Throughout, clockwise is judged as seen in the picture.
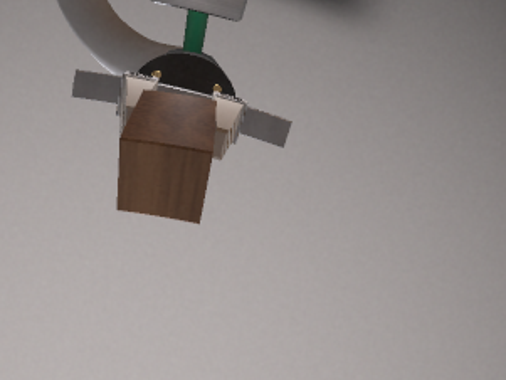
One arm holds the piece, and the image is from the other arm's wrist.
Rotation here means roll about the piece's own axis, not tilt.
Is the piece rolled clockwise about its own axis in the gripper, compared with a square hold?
no
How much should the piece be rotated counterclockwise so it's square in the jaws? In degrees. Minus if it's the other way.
-5
